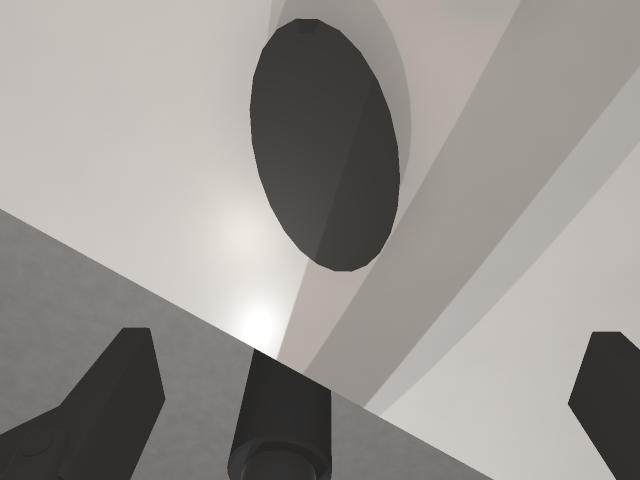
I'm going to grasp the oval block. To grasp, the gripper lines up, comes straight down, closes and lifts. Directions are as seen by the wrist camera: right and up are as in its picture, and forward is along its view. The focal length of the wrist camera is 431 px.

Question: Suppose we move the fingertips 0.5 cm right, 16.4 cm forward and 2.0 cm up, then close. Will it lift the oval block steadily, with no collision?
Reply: No
